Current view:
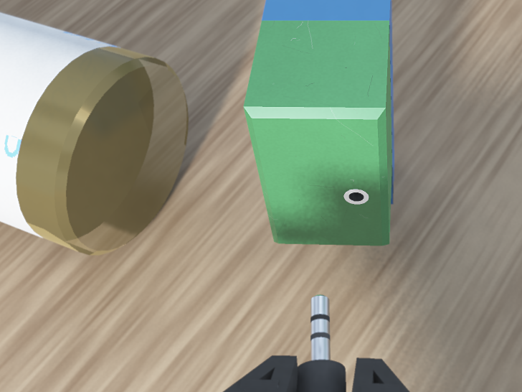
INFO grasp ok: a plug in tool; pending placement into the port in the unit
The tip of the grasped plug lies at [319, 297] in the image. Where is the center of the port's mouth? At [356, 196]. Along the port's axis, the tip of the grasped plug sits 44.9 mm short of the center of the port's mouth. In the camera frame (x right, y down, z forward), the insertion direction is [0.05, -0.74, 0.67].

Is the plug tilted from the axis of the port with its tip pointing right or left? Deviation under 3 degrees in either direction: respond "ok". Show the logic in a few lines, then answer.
Tip at [319, 297]
10 mm back along its center line: [320, 348]
If it were straight, that would be at [314, 348]
The difference has a component of 5.6 px right
At about 5.68 px/mm, that's 5.6 / 5.68 = 1.0 mm
Its rear end leans asin(1.0 / 10) = 6° that way, so its tip points left
So: Left
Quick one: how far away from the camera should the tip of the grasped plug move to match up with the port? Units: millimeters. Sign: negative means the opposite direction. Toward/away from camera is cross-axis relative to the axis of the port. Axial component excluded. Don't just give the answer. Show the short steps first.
Tip at [319, 297], port at [356, 196]
Gap along the axis ≈ 44.9 mm
Pushed straight in, it lands at [337, 118]
Its miss has a component of 76.2 px closer to the camera
Scale that way ≈ 2.66 px/mm
Offset = 76.2 / 2.66 = 28.6 mm
So: +28.6
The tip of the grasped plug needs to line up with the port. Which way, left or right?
Right
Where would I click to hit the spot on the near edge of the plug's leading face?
[320, 294]
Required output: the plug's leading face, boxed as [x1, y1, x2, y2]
[313, 294, 326, 301]
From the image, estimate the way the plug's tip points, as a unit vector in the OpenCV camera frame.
[-0.04, -0.74, 0.67]
